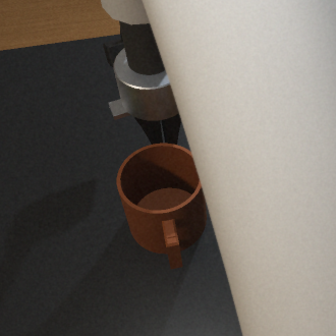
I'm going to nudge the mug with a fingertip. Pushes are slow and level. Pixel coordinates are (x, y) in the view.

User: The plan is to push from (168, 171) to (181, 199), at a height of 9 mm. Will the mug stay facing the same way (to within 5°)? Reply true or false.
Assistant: false
